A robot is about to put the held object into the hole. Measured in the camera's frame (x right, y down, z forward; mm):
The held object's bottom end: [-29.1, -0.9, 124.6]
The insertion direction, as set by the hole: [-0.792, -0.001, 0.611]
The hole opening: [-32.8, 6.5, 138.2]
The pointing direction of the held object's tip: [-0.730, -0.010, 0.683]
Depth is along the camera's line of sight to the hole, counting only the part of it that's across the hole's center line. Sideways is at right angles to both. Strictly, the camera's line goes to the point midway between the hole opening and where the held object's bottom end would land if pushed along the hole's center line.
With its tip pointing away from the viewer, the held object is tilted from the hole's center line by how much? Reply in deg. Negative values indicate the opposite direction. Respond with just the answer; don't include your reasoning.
5

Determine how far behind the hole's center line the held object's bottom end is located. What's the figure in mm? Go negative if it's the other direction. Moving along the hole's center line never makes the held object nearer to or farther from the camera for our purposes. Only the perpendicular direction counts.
-9

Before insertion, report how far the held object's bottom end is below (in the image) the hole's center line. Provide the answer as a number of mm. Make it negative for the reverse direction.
-7

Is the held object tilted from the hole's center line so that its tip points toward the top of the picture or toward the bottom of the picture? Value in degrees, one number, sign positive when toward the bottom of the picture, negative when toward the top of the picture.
-1
